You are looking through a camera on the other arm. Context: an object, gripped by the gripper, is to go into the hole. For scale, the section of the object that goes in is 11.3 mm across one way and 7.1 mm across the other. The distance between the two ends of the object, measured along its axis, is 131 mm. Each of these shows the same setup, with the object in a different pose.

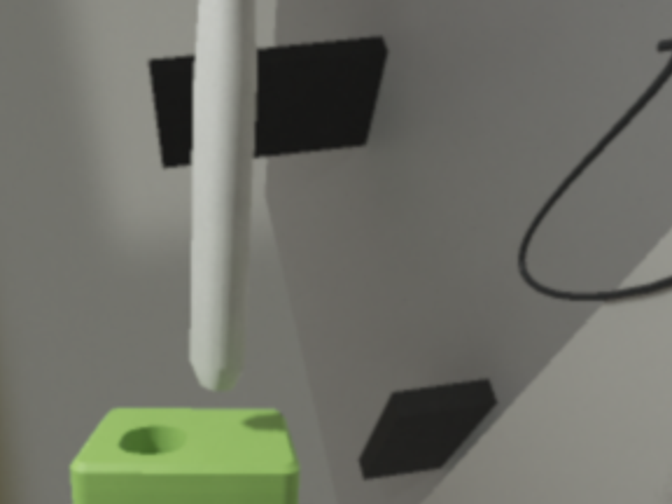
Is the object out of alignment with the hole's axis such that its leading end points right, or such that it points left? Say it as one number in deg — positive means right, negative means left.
-1.5
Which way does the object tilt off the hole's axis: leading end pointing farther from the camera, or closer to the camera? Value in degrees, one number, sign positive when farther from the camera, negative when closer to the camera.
+0.2
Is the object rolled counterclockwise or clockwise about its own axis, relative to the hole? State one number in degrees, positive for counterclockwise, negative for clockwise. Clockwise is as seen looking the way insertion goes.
+28.4
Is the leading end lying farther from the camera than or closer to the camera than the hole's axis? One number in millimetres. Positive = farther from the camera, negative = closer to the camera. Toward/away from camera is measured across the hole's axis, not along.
+4.9

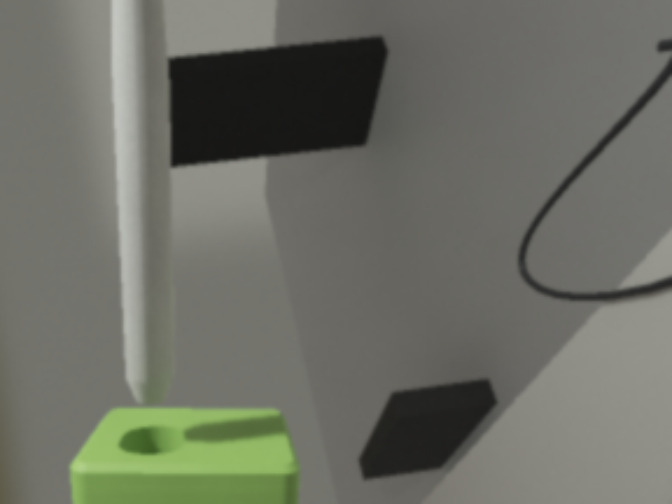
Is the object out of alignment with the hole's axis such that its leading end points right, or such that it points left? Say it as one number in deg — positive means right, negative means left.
0.0
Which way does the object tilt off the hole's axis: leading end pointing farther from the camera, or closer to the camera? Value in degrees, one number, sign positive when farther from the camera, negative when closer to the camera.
0.0
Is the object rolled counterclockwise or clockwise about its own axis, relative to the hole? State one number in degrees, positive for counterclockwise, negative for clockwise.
0.0
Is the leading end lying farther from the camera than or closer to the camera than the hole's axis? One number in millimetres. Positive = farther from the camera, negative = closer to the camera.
0.0

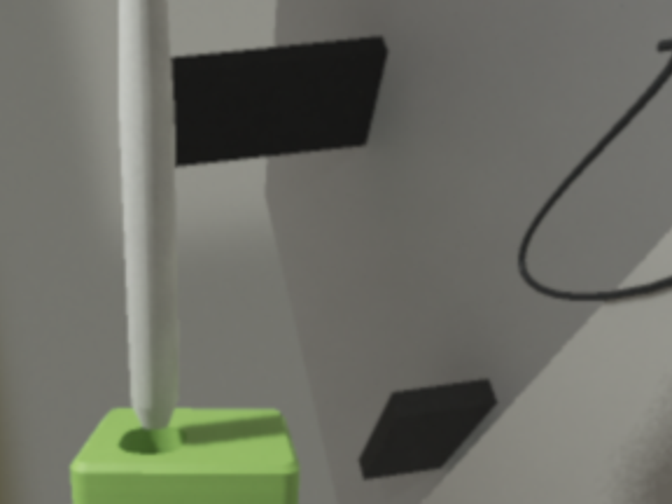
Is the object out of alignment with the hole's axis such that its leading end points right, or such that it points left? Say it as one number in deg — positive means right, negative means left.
-0.1
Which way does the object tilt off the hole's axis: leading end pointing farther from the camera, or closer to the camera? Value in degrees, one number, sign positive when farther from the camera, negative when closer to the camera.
-0.1
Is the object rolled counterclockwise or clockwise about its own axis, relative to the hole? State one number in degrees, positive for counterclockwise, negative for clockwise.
0.0
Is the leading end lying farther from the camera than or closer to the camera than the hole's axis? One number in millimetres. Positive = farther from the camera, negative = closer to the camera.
+0.1

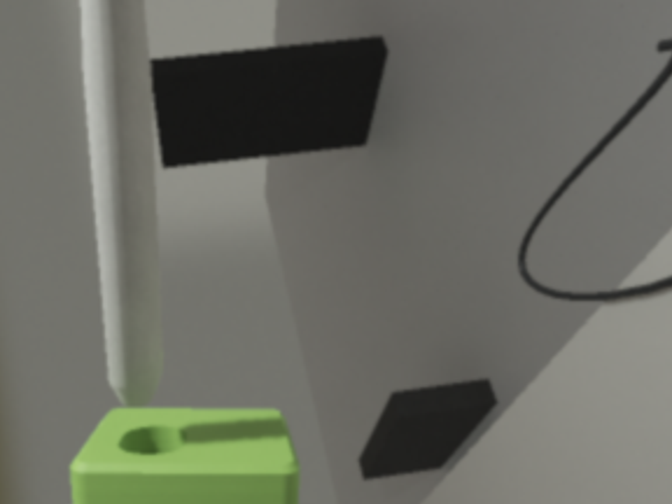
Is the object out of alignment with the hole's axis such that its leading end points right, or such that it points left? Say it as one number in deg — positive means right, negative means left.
+1.1
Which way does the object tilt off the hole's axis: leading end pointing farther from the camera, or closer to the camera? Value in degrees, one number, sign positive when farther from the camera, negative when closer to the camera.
+7.8
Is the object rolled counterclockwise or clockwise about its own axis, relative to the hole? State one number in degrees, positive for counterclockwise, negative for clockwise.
-9.6
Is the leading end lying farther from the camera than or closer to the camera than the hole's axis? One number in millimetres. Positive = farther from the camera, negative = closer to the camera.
+0.5

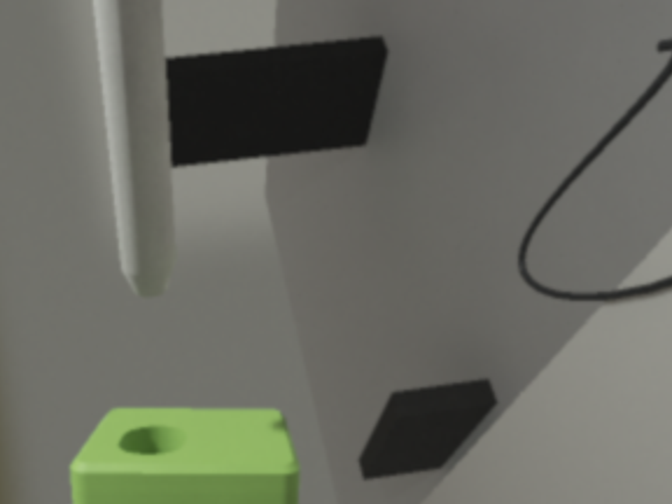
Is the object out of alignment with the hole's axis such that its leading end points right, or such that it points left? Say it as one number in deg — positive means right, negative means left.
+2.7
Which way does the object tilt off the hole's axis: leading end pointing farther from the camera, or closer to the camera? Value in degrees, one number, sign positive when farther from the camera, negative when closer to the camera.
+14.8
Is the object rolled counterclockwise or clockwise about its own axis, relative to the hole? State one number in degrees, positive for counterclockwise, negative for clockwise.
-5.7
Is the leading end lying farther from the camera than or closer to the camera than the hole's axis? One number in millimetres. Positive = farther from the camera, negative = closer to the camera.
-0.1

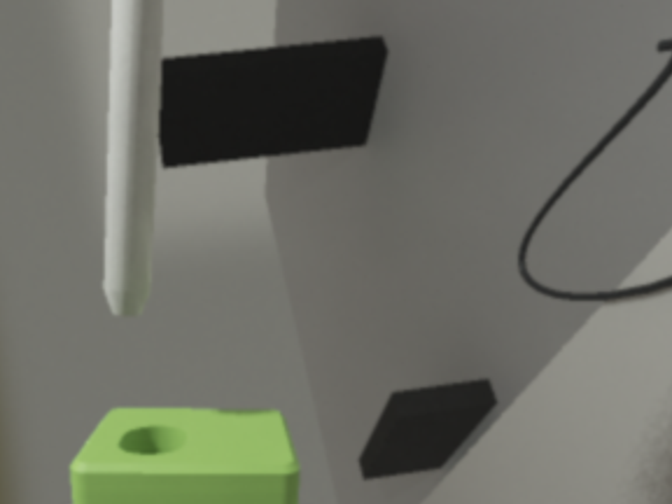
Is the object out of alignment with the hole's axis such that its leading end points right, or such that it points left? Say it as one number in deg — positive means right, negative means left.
-4.6
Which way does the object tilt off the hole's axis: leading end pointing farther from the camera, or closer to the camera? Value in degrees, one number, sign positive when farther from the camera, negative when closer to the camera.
-1.5
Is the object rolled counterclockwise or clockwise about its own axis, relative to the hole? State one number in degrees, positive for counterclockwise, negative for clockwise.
0.0
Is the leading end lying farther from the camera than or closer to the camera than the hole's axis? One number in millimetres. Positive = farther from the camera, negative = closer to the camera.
+11.9

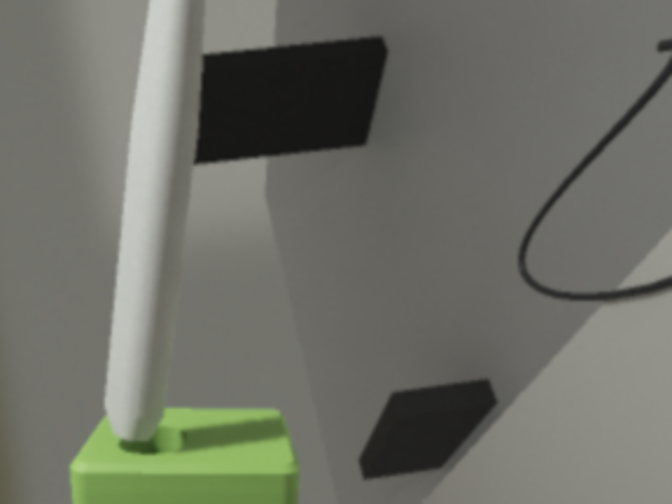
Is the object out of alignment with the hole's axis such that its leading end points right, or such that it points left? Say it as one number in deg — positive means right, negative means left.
-8.2
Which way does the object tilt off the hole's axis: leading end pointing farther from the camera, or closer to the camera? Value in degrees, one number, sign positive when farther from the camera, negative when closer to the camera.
-4.8
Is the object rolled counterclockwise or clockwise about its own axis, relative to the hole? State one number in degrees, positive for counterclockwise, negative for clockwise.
+36.4
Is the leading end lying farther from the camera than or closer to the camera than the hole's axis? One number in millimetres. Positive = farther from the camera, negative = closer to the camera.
-3.3

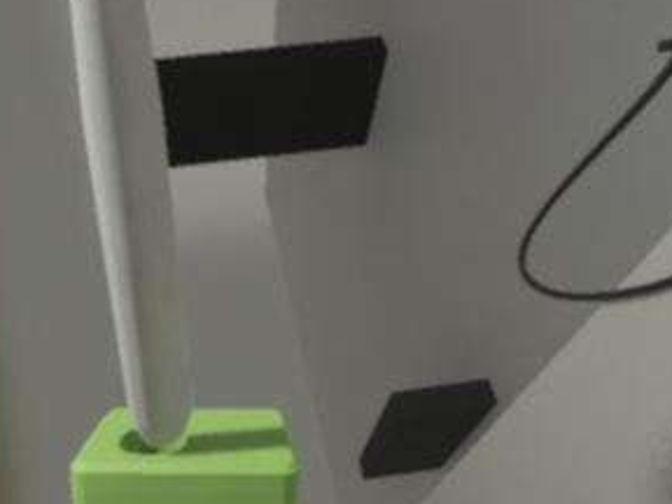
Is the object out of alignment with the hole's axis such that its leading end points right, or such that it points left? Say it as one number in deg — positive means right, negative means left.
+5.4
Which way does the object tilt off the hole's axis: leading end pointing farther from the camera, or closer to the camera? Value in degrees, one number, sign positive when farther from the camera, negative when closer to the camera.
+8.0
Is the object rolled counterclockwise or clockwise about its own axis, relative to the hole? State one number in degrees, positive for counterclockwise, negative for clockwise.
-31.4
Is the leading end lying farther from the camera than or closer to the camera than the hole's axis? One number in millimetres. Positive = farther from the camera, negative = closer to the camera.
-3.8
